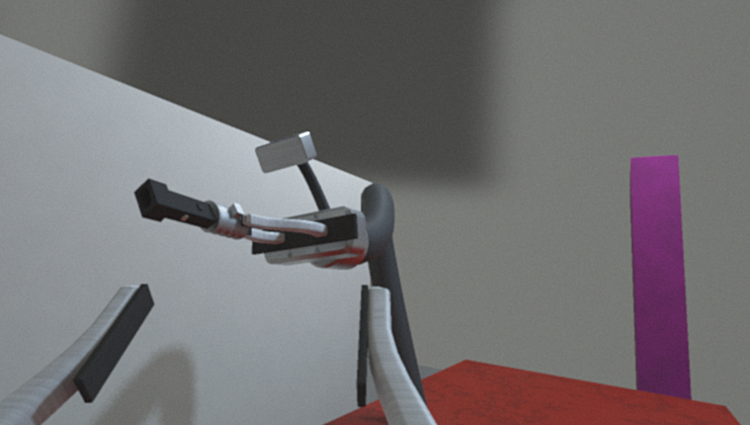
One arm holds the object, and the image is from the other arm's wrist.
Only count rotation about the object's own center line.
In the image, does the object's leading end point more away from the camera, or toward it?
toward
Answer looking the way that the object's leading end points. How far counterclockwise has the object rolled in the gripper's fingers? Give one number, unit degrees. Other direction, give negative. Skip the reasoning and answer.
-31
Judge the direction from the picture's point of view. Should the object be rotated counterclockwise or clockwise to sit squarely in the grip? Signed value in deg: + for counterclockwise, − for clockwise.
-31
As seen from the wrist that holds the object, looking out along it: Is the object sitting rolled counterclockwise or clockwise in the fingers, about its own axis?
clockwise
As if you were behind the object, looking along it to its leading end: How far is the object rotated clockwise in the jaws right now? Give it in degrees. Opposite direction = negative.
31
